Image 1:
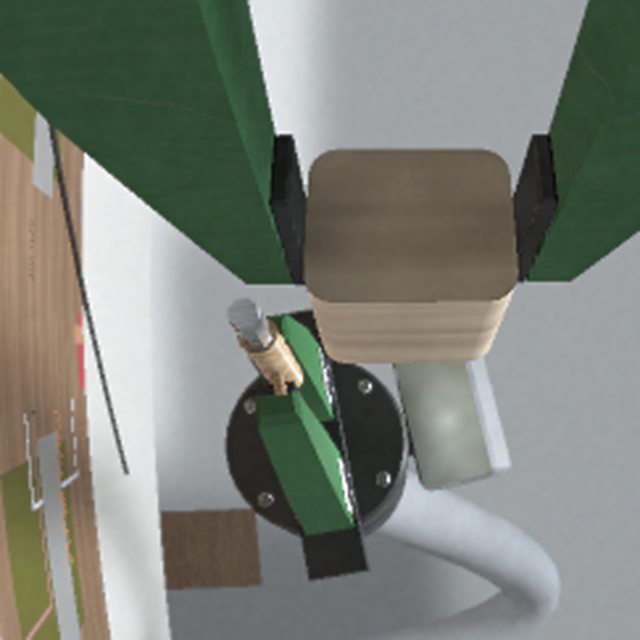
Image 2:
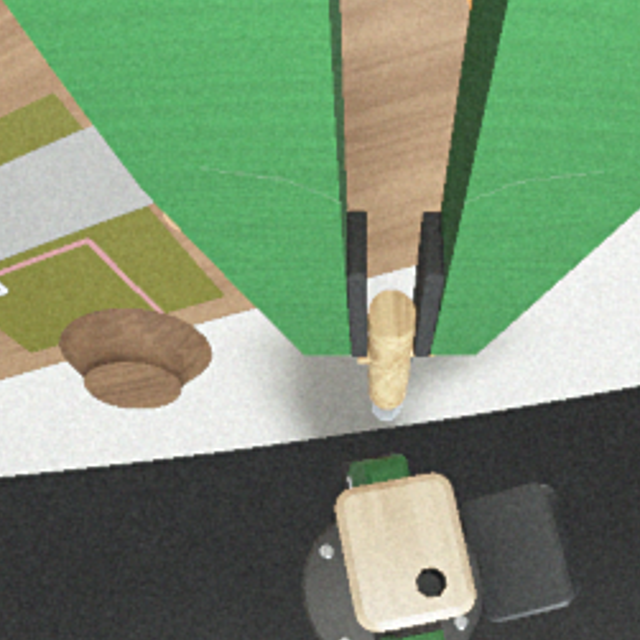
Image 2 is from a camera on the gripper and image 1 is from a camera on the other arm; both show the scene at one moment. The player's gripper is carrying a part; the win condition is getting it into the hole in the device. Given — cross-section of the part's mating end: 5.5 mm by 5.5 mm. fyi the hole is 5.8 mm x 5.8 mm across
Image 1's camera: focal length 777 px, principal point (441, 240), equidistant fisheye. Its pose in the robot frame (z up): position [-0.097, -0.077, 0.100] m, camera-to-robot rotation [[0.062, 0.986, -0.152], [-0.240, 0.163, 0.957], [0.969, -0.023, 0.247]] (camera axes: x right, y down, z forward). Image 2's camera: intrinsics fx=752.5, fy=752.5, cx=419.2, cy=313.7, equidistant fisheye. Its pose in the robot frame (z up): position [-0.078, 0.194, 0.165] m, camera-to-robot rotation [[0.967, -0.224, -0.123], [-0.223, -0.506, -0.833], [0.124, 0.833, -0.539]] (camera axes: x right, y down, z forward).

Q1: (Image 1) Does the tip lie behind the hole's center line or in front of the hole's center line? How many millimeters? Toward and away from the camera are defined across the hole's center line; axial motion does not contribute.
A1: Behind, 8.0 mm
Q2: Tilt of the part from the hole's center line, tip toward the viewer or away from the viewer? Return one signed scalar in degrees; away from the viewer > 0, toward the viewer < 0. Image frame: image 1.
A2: 0
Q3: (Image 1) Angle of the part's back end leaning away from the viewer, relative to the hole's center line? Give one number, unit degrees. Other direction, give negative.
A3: 0
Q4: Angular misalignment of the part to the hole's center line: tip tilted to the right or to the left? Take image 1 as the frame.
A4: Left
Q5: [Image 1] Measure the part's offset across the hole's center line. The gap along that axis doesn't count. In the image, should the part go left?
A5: No
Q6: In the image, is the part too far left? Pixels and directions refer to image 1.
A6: Yes
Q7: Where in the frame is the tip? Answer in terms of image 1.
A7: (242, 312)
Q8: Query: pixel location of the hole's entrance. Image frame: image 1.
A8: (447, 319)
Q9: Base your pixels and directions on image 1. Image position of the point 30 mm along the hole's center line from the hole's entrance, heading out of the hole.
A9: (437, 364)
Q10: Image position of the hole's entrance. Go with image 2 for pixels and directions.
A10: (431, 582)
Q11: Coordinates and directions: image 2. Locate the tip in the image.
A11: (386, 407)
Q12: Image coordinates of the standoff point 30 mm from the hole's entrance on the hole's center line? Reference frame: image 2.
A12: (445, 570)
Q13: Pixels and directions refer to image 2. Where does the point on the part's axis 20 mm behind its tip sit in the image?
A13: (388, 377)
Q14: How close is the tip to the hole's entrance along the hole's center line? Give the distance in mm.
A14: 0.2 mm
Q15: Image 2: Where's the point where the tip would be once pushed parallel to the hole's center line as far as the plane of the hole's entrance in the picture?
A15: (386, 407)
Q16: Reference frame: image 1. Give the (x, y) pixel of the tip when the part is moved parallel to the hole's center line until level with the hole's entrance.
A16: (242, 312)
